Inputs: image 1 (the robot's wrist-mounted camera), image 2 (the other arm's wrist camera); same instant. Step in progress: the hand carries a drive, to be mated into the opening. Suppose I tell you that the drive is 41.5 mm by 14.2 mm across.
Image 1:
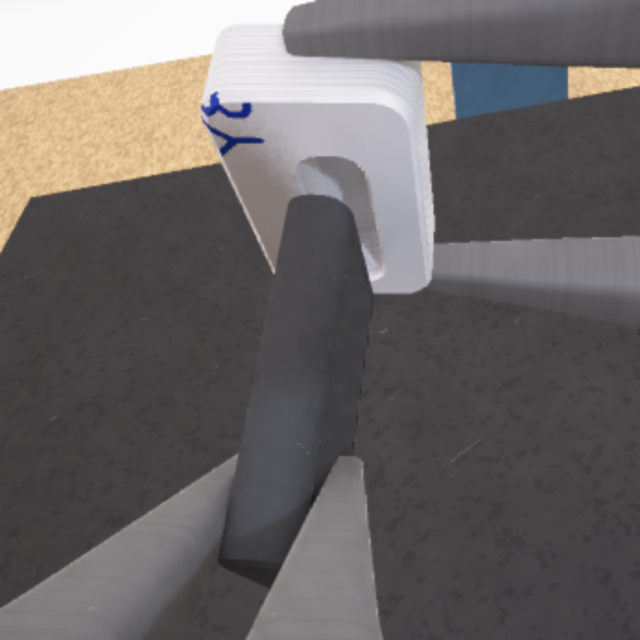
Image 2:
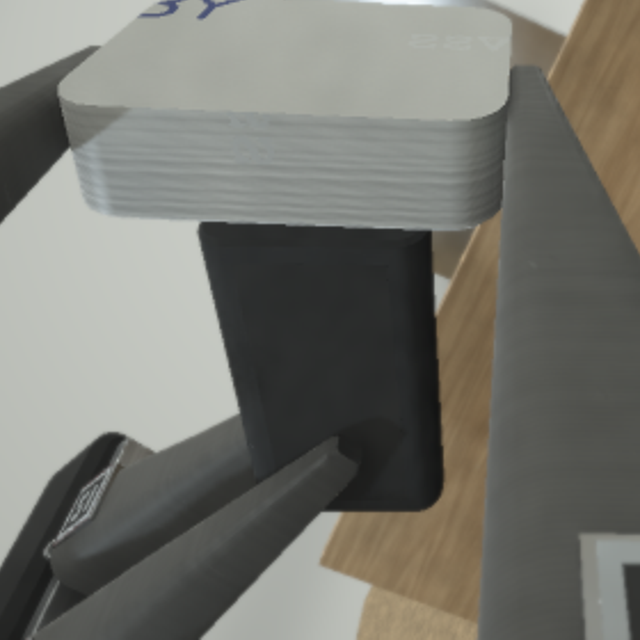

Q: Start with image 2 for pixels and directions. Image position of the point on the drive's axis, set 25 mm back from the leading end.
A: (329, 316)
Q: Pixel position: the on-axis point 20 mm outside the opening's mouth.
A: (345, 251)
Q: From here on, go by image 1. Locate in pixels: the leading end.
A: (335, 254)
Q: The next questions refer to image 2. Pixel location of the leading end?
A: (315, 216)
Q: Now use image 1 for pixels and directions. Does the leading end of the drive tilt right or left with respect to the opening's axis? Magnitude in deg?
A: right, 2°
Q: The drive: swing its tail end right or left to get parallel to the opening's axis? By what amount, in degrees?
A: right, 2°
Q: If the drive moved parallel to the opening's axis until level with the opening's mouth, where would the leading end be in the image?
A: (340, 212)
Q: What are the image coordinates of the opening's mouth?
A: (345, 226)
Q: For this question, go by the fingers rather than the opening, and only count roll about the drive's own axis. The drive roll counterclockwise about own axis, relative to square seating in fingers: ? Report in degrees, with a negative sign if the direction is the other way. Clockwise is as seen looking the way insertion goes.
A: 2
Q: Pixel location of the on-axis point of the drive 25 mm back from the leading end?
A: (320, 348)
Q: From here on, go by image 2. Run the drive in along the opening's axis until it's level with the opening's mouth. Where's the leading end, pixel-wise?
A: (310, 158)
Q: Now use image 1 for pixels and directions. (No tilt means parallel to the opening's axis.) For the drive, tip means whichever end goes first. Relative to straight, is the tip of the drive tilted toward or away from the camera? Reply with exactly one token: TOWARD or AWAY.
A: TOWARD
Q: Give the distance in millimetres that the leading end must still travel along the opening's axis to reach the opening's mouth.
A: 12.4 mm
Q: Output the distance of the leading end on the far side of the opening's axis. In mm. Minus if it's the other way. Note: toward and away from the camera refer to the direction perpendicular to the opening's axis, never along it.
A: -4.8
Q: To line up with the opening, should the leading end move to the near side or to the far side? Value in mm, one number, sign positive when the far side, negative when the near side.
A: 4.8
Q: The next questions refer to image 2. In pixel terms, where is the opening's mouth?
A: (339, 160)
